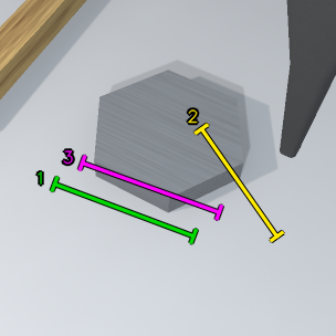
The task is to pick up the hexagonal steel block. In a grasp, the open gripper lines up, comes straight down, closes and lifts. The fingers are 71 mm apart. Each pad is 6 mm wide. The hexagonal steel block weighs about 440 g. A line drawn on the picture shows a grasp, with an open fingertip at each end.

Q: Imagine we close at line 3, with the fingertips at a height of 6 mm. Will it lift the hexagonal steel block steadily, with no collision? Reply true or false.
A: false
